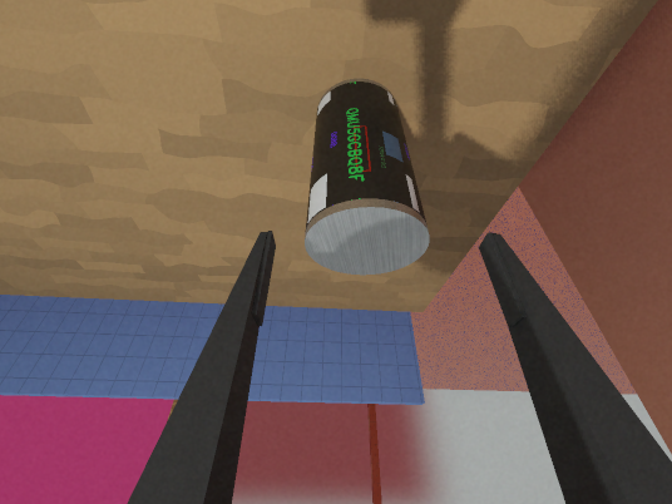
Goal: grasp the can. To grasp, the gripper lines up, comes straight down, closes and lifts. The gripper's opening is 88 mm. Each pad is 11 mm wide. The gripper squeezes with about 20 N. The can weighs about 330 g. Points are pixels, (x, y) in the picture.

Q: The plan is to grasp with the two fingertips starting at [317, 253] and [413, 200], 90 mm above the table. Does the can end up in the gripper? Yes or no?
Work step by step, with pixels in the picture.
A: Way in: a finger hits the can at [427, 247].
Answer: No
